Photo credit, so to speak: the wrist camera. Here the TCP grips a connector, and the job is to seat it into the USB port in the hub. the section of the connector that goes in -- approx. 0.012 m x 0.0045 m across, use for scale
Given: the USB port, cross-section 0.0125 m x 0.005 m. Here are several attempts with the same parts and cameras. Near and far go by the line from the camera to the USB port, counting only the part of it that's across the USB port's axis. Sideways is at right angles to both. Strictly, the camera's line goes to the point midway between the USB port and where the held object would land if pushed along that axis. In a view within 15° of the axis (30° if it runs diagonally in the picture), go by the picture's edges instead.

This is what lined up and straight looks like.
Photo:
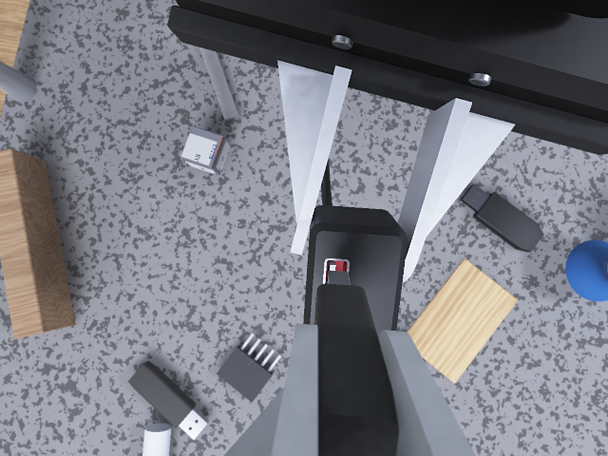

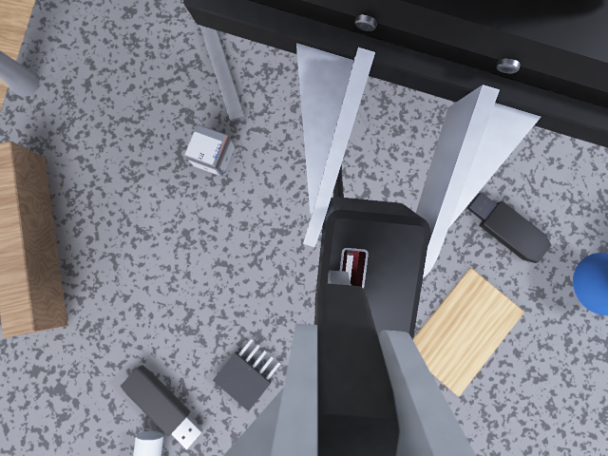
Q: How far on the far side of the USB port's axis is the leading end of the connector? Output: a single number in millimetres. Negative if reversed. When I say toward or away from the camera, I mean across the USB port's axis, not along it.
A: 3.3

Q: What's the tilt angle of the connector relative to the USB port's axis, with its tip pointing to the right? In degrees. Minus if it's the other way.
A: 1

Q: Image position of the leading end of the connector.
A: (336, 295)

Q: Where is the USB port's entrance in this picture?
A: (352, 276)

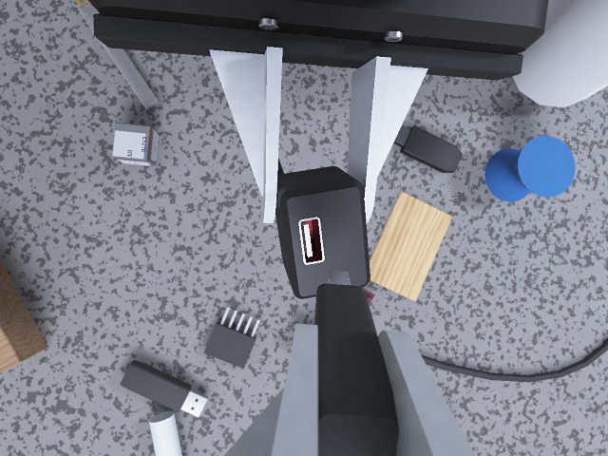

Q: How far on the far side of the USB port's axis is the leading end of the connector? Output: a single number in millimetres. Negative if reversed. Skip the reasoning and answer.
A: 4.5

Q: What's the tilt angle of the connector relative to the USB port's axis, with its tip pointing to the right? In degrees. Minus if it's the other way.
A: 9

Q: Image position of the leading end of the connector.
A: (336, 295)

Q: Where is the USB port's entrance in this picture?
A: (311, 241)

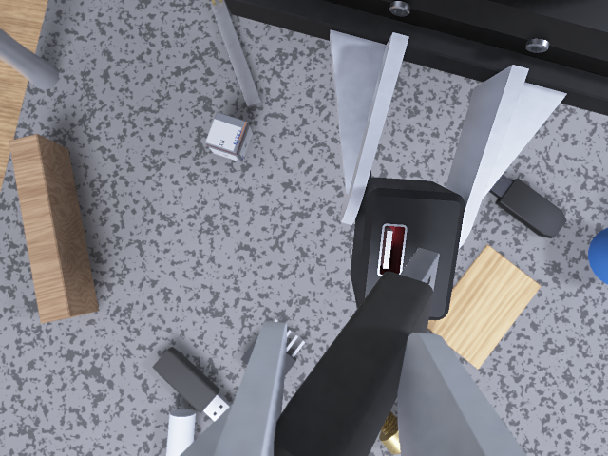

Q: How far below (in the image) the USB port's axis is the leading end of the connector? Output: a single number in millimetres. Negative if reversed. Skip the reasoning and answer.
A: 0.4

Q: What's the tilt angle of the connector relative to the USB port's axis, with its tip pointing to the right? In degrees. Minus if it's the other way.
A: 30

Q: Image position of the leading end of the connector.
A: (425, 273)

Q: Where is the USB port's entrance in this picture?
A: (392, 251)

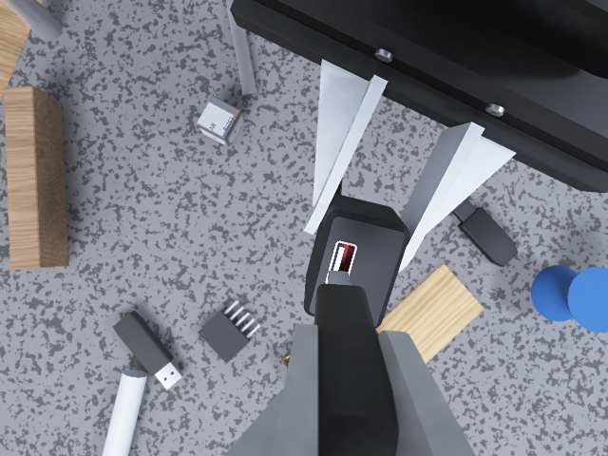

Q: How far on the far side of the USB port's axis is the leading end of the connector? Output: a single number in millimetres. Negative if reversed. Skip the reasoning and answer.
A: -1.3

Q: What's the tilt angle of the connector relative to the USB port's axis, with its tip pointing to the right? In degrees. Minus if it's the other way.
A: 0

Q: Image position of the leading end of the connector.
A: (336, 295)

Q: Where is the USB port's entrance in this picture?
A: (341, 264)

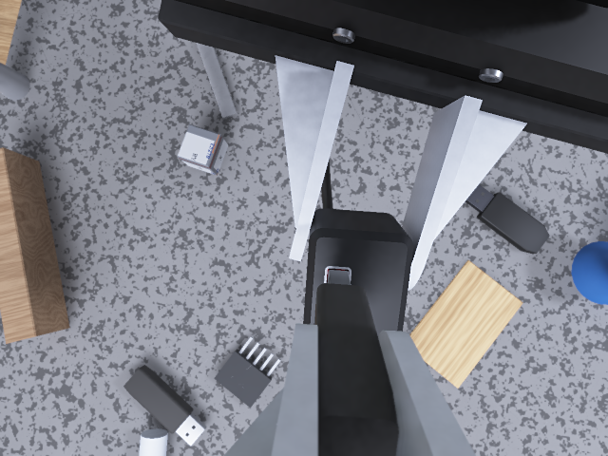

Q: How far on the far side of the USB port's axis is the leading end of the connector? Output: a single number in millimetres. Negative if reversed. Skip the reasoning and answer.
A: 0.0

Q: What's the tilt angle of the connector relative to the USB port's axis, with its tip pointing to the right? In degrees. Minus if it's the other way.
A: 0

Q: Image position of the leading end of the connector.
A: (336, 294)

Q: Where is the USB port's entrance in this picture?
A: (336, 294)

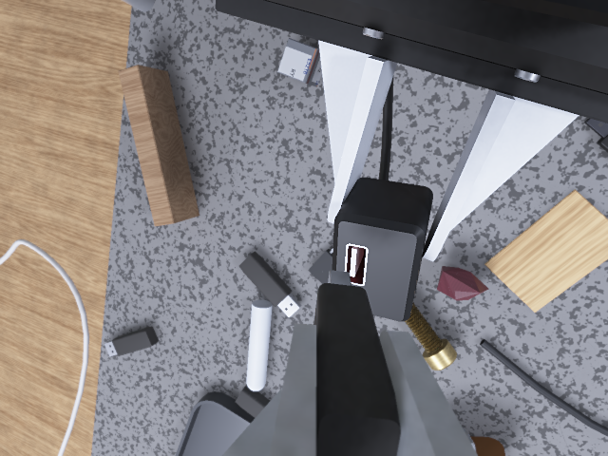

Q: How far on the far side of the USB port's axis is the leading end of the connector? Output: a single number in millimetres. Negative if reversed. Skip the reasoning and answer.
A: -5.9

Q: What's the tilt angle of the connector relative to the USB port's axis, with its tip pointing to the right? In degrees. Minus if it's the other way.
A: -11

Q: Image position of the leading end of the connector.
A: (336, 295)

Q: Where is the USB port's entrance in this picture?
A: (355, 265)

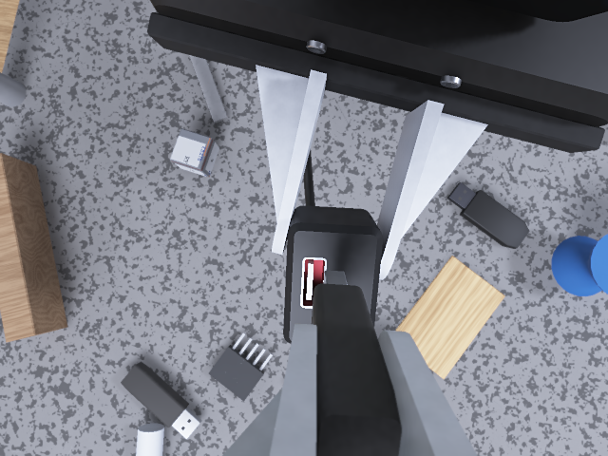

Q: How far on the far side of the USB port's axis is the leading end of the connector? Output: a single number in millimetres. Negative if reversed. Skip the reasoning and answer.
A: -0.4

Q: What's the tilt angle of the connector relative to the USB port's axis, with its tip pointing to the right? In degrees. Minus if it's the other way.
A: -1

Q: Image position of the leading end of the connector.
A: (332, 295)

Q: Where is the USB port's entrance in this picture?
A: (313, 283)
